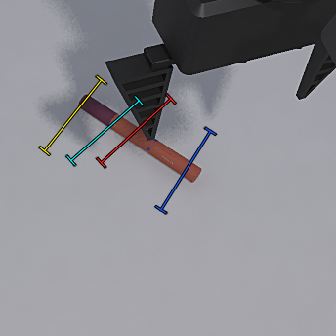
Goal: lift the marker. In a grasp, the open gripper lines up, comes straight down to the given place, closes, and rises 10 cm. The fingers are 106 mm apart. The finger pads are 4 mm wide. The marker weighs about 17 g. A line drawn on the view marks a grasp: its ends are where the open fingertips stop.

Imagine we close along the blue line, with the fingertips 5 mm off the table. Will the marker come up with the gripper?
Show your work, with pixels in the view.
Open fingertips: (161, 209) and (210, 131)
Way in: clear.
The fingers overlap it by 11 mm from their tips.
Width at the pads: 15 mm
Once gripped, the pads press on it about 5° from head-on.
Weight: about 17 g
Center of mass: (137, 136), 58 mm horizontally from the middle of where it's gripped
The pads can hold that.
Answer: Yes.
